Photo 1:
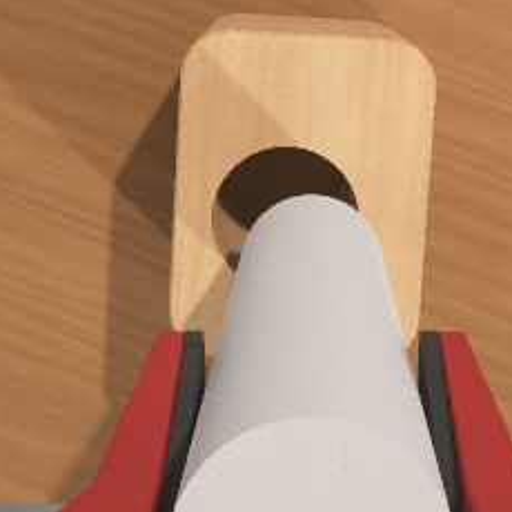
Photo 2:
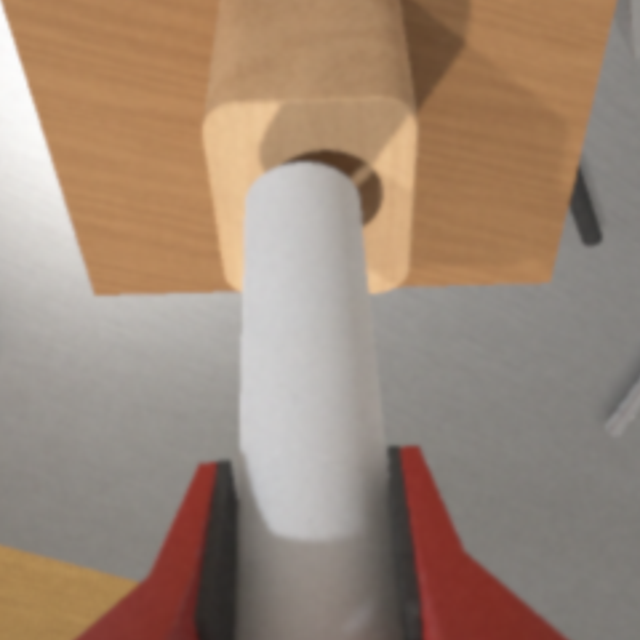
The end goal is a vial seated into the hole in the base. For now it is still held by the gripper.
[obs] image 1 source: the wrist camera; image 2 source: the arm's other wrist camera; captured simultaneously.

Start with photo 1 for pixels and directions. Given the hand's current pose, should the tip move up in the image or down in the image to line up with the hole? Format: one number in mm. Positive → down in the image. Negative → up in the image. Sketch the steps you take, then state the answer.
Tip at (311, 263), hole at (285, 219)
Gap along the axis ≈ 6.8 mm
Pushed straight in, it lands at (310, 251)
Its miss has a component of 32.4 px down in the image
Scale that way ≈ 6.52 px/mm
Offset = 32.4 / 6.52 = 5.0 mm
So: -5.0
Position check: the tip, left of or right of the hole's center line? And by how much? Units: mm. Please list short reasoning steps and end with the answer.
Tip at (311, 263), hole at (285, 219)
Gap along the axis ≈ 6.8 mm
Pushed straight in, it lands at (310, 251)
Its miss has a component of 24.9 px right
Scale that way ≈ 6.64 px/mm
Offset = 24.9 / 6.64 = 3.8 mm
So: 3.8 mm right
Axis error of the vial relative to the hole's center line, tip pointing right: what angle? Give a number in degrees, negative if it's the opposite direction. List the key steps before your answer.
Tip at (311, 263)
50 mm back along its center line: (311, 373)
If it were straight, that would be at (324, 389)
The difference has a component of 12.9 px left
At about 9.62 px/mm, that's 12.9 / 9.62 = 1.3 mm
Its back end leans asin(1.3 / 50) = 1° that way, so its tip points right
So: 1
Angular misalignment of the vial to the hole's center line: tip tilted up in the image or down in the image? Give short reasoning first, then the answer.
Tip at (311, 263)
50 mm back along its center line: (311, 373)
If it were straight, that would be at (324, 389)
The difference has a component of 15.5 px up in the image
At about 9.33 px/mm, that's 15.5 / 9.33 = 1.7 mm
Its back end leans asin(1.7 / 50) = 2° that way, so its tip points down in the image
So: down
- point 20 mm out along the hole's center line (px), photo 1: (286, 253)
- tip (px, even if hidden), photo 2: (302, 202)
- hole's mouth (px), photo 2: (325, 196)
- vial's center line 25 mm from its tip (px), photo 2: (306, 310)
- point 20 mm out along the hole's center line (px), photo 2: (326, 273)
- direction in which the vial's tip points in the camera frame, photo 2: [-0.04, -0.74, 0.67]
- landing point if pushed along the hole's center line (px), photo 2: (302, 177)
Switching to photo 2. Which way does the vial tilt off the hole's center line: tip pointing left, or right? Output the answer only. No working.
left
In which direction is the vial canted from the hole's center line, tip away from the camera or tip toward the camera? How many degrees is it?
2° toward
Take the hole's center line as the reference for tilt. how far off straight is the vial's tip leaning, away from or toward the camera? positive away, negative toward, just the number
-2°
